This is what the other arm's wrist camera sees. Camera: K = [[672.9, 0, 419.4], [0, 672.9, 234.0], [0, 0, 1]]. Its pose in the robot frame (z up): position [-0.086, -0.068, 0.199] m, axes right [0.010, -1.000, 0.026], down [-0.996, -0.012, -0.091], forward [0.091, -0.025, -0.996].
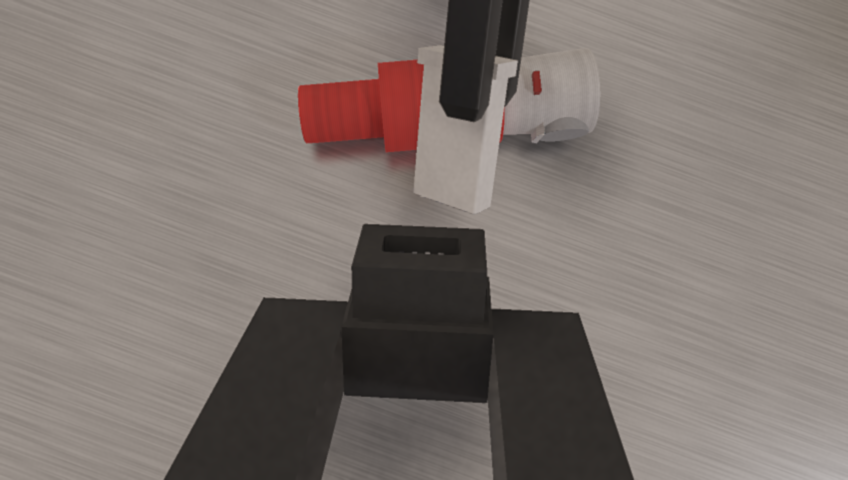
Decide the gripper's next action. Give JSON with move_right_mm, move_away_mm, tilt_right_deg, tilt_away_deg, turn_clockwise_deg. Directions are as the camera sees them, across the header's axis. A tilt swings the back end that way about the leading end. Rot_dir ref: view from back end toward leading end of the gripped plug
{"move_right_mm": -4.2, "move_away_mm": -0.1, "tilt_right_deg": -3, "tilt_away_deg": -4, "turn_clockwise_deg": -34}
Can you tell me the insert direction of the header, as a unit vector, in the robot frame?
[-0.83, 0.00, -0.55]
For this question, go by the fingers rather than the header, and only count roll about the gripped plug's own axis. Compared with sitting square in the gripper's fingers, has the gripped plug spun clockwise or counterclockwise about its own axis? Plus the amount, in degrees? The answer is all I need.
Clockwise, 10 deg
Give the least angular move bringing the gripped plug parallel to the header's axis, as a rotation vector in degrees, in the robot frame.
[-2, -4, 3]
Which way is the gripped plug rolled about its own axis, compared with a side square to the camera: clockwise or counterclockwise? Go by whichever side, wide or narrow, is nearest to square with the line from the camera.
Clockwise
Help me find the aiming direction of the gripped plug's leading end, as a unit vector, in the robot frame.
[-0.87, 0.06, -0.49]
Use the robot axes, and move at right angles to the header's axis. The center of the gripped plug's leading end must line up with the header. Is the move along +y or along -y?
+y
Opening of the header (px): (421, 244)
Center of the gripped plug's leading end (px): (451, 201)
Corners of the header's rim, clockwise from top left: (384, 234), (460, 238), (460, 255), (380, 251)
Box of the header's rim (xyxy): [380, 234, 460, 255]
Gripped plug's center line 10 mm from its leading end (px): (458, 134)
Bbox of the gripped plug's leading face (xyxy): [412, 187, 491, 216]
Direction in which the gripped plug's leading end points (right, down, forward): [-0.08, 0.91, 0.41]
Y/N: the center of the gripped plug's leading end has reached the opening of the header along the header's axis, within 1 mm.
No
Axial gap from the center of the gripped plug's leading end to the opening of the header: 7.5 mm
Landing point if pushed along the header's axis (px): (448, 245)
